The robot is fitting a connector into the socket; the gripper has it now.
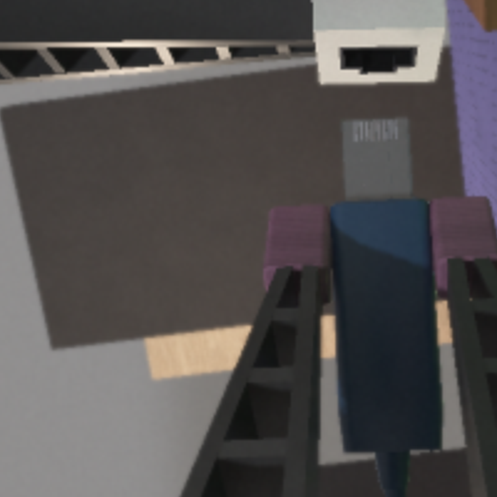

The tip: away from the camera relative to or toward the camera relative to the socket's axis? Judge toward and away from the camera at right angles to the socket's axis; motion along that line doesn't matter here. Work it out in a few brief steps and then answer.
Tip at (374, 124), socket at (378, 57)
Gap along the axis ≈ 10.9 mm
Pushed straight in, it lands at (373, 68)
Its miss has a component of 10.4 px away from the camera
Scale that way ≈ 2.45 px/mm
Offset = 10.4 / 2.45 = 4.2 mm
Answer: Away
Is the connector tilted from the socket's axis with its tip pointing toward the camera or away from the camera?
Toward
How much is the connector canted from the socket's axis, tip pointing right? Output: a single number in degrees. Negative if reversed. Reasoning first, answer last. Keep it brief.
Tip at (374, 124)
50 mm back along its center line: (390, 414)
If it were straight, that would be at (382, 414)
The difference has a component of 8.0 px right
At about 6.16 px/mm, that's 8.0 / 6.16 = 1.3 mm
Its tail end leans asin(1.3 / 50) = 1° that way, so its tip points left
Answer: -1
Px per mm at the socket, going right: 5.7
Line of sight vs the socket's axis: 64°
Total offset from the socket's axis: 4.3 mm
